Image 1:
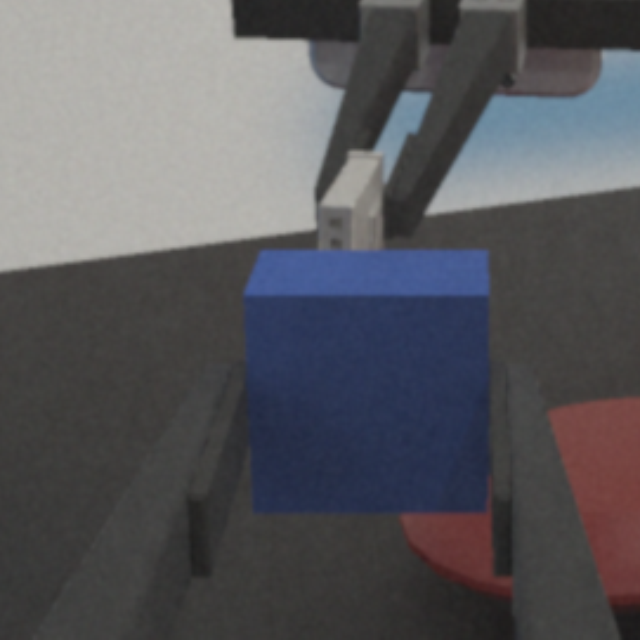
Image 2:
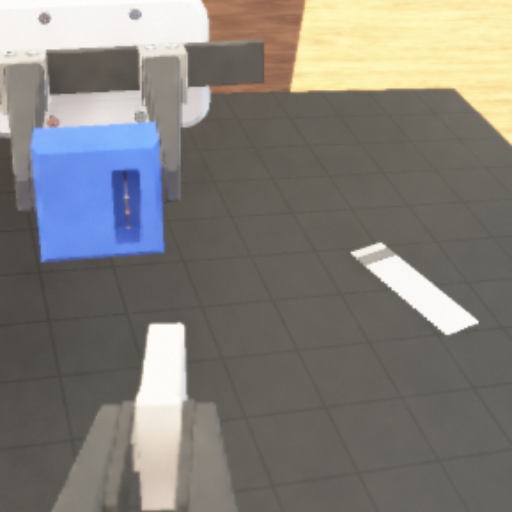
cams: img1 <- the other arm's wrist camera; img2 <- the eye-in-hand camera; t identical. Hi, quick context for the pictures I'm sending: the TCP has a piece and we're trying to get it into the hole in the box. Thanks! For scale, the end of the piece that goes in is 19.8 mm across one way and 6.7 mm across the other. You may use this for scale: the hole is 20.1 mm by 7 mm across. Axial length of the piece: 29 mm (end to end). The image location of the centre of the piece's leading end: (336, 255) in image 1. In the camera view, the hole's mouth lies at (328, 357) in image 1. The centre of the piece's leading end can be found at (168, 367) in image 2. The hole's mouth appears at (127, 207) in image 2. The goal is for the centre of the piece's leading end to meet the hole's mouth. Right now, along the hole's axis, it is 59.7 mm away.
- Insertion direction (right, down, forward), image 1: [0.00, 0.22, -0.97]
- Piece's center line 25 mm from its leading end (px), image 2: (161, 445)
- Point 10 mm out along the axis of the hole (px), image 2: (129, 222)
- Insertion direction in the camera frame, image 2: [-0.14, -0.35, 0.93]
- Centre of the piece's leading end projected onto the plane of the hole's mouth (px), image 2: (148, 242)
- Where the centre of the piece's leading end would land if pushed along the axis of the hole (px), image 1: (296, 421)

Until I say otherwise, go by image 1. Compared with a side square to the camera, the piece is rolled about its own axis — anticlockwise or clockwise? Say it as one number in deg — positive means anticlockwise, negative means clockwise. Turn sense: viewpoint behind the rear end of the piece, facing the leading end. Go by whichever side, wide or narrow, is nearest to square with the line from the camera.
-28

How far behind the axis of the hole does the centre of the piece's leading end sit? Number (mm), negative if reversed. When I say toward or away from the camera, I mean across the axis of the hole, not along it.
+11

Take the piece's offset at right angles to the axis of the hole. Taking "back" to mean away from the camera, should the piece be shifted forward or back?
forward

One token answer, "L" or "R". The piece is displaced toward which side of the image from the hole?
L

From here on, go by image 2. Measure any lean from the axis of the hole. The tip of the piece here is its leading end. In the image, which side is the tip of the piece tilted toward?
Right

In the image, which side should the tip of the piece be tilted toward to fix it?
Left
